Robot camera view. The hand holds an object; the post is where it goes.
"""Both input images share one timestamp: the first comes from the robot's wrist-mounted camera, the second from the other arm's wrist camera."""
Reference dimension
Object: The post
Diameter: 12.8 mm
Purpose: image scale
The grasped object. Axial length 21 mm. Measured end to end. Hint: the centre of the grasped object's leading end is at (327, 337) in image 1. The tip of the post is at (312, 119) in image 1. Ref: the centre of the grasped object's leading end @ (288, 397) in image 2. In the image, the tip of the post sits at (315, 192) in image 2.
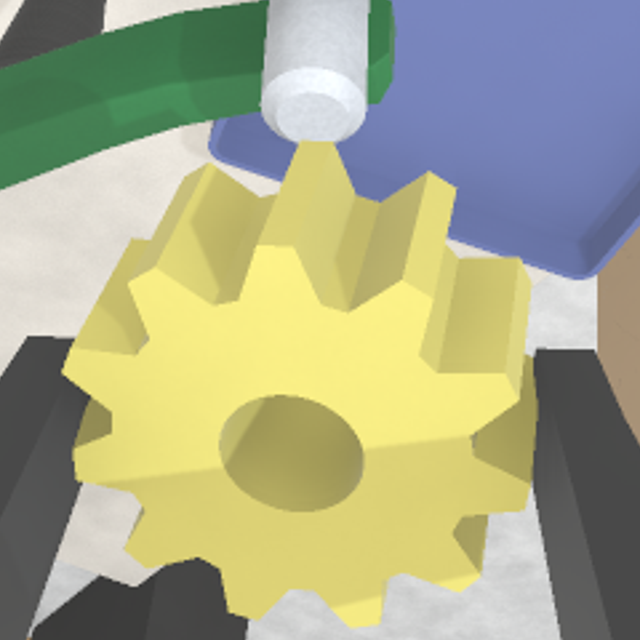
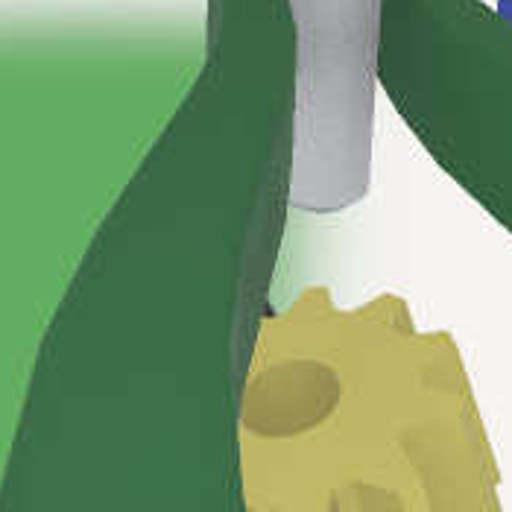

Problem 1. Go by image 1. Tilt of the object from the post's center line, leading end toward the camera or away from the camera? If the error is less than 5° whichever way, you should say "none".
Away

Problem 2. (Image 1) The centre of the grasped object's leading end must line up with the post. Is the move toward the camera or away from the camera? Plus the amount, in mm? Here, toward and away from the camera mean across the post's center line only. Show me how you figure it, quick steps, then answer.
Image 1: leading end at (327, 337), post at (312, 119)
Image 2: leading end at (288, 397), post at (315, 192)
Let g be the gap along the axis, d the offset away from image 1's camera, and s the offset to the right in image 1
s ≈ 2.9 mm
In image 1 it looks 23.0 mm out along the axis: 0.7 g + 0.72 d - 0.01 s = 23.0
In image 2 it looks -2.2 mm across the axis (right is positive): -0.92 d - 0.4 s = -2.2
Solving: g = 31.7 mm, d = 1.1 mm
Answer: Toward, 1.1 mm

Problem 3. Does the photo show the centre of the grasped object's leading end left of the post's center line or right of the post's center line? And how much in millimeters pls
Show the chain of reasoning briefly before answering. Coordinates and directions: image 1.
Leading end at (327, 337), post at (312, 119)
Gap along the axis ≈ 32.0 mm
Pushed straight on, it lands at (336, 127)
Its miss has a component of 23.7 px right
Scale that way ≈ 8.3 px/mm
Offset = 23.7 / 8.3 = 2.9 mm
Answer: Right, 2.9 mm

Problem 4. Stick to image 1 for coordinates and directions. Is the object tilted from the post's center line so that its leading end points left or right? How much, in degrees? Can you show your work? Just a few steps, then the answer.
Leading end at (327, 337)
20 mm back along its center line: (293, 449)
If it were straight, that would be at (321, 494)
The difference has a component of 30.1 px left
At about 10.1 px/mm, that's 30.1 / 10.1 = 3.0 mm
Its back end leans asin(3.0 / 20) = 9° that way, so its leading end points right
Answer: Right, 9°

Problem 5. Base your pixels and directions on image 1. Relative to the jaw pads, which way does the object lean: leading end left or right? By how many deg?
Right, 8°

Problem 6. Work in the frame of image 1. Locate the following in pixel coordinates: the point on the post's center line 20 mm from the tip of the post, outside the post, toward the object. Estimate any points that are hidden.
(306, 245)

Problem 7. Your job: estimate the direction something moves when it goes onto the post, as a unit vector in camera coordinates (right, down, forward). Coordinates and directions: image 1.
[0.01, -0.82, 0.57]

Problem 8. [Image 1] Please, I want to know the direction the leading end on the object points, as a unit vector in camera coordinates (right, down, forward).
[0.13, -0.58, 0.80]

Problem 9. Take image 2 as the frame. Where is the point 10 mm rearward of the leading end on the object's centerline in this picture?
(311, 461)

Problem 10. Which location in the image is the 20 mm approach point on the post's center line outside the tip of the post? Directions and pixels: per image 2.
(308, 332)

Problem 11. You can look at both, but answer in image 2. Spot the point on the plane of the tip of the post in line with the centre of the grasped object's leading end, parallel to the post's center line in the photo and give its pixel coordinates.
(298, 181)

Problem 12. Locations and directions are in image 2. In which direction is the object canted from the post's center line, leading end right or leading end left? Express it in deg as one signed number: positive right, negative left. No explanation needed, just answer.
-20

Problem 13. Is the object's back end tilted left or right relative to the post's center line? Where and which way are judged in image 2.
Right
